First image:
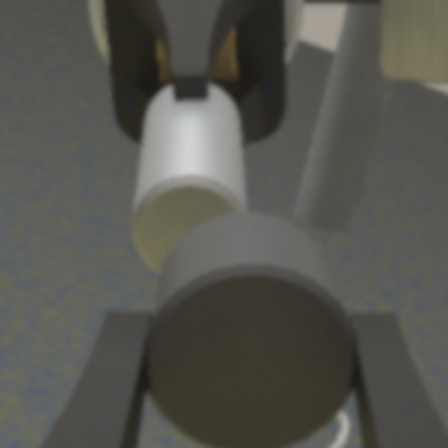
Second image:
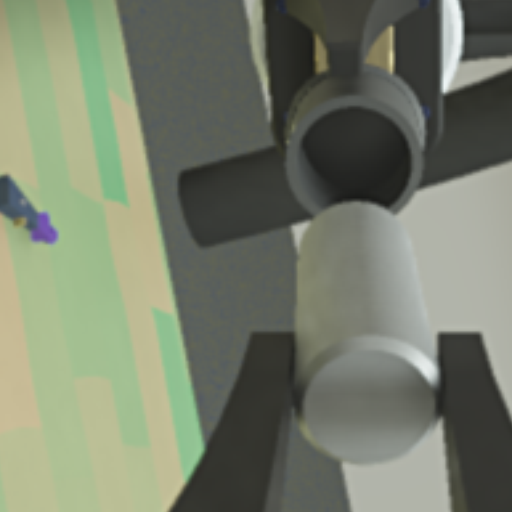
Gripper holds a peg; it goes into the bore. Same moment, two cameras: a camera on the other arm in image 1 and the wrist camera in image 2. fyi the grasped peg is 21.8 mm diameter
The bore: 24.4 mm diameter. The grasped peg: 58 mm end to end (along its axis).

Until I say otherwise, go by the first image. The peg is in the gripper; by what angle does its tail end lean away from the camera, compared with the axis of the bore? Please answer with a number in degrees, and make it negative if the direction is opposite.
-2.7
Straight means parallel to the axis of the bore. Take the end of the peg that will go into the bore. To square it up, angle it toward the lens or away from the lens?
Toward the lens
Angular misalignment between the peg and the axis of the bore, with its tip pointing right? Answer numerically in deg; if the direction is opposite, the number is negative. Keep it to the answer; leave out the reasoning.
-0.1
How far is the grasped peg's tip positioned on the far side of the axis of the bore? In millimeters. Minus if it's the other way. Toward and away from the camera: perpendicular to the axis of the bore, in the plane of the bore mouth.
0
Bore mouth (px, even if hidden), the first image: (245, 294)
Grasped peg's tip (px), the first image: (190, 233)
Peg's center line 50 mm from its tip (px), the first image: (192, 137)
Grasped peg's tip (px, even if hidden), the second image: (354, 253)
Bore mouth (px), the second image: (354, 164)
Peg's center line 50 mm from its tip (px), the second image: (366, 382)
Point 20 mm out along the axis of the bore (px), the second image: (353, 196)
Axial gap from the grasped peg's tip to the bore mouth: 26 mm
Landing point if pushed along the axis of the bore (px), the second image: (356, 206)
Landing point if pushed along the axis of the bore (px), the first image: (188, 295)
